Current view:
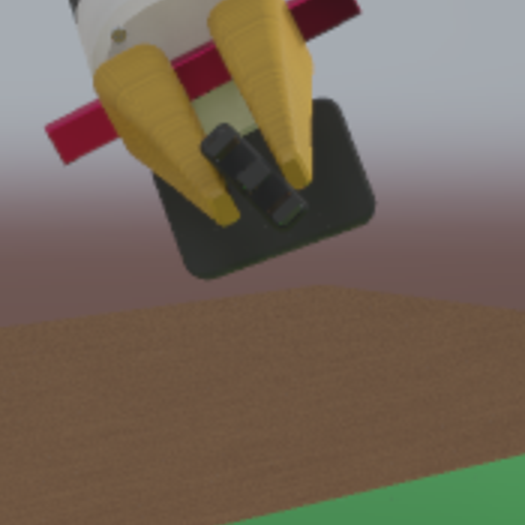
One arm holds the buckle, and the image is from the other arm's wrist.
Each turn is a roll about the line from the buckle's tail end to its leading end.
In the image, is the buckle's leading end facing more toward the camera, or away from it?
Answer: toward
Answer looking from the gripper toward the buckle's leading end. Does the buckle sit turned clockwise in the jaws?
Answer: yes
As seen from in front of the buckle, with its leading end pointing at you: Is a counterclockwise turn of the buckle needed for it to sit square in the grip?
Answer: no
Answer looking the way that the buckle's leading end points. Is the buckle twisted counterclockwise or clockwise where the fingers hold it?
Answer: clockwise
